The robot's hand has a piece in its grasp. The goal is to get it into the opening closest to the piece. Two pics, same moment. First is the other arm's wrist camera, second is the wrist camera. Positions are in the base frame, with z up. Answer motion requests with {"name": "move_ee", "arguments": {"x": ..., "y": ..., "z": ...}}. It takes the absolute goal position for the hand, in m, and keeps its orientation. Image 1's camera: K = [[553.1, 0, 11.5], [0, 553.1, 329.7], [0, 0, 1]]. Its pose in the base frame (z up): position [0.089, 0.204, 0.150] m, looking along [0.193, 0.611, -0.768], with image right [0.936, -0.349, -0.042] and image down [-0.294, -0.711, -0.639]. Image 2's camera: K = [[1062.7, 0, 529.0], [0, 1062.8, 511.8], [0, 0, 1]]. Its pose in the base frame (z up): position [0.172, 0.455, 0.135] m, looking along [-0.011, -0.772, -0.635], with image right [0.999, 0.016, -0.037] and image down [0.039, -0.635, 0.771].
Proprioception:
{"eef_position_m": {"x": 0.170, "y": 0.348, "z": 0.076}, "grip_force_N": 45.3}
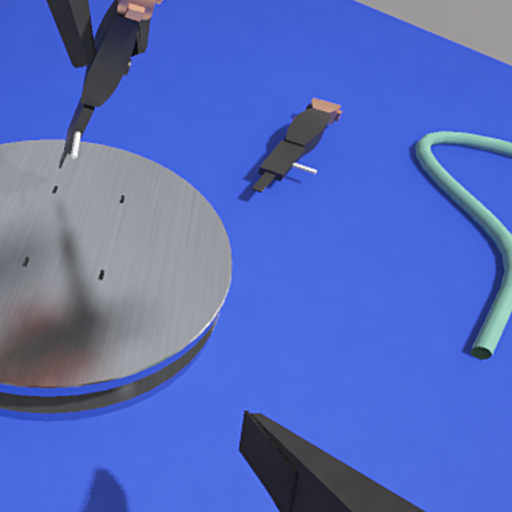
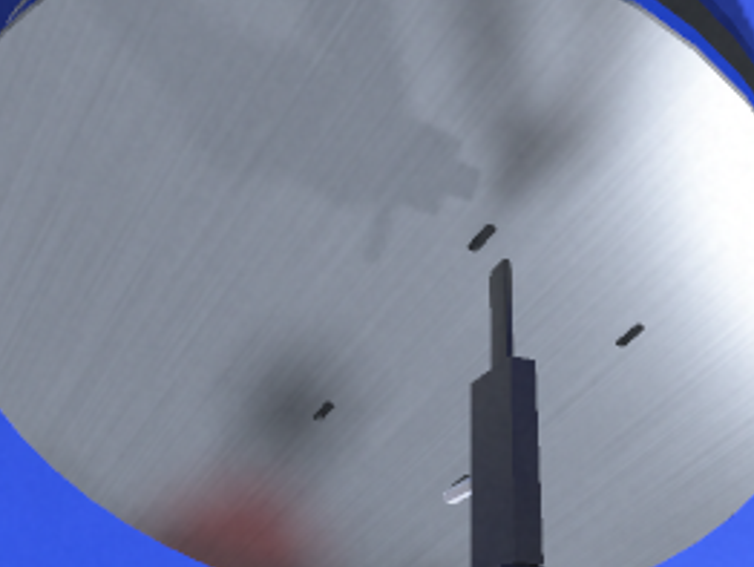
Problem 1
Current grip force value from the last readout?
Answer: 45.3 N

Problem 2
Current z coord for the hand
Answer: 0.076

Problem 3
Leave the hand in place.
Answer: {"name": "move_ee", "arguments": {"x": 0.170, "y": 0.348, "z": 0.076}}

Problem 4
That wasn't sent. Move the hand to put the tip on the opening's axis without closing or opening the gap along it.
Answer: {"name": "move_ee", "arguments": {"x": 0.167, "y": 0.345, "z": 0.076}}
